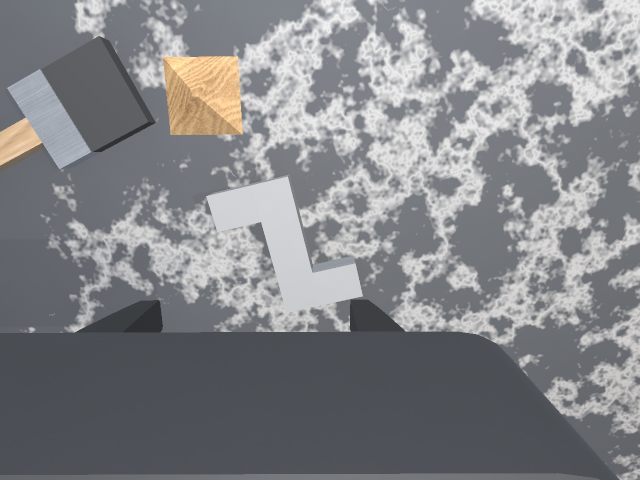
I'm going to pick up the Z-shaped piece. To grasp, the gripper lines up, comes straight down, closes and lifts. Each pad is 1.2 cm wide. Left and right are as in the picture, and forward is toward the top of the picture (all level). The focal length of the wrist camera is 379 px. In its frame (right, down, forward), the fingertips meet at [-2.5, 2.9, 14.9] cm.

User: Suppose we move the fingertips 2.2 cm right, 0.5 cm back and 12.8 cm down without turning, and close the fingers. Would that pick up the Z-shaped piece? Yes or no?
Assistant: Yes
